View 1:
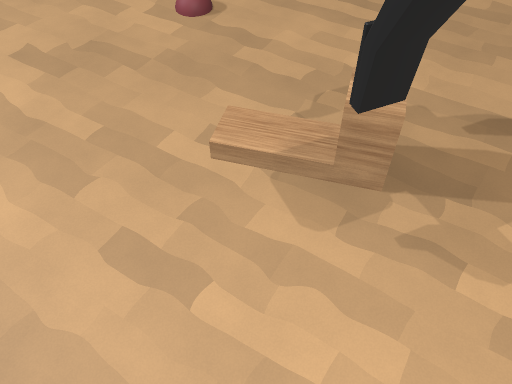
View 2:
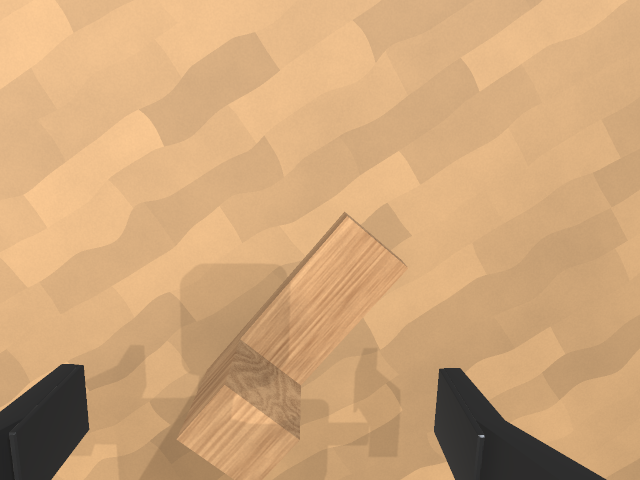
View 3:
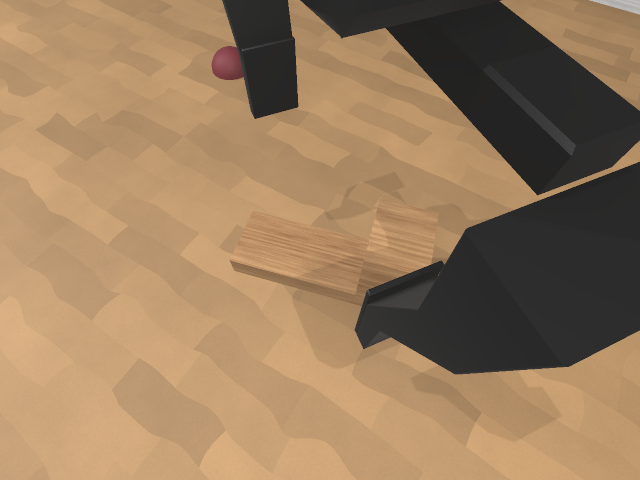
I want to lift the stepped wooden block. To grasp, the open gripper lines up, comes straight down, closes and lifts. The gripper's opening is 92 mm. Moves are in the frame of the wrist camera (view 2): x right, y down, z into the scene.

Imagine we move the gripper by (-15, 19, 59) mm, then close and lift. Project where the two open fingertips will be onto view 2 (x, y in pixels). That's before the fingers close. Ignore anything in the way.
(124, 394) and (359, 396)

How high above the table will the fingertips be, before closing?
23 mm

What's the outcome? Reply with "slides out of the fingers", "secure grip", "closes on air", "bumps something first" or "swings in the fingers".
secure grip
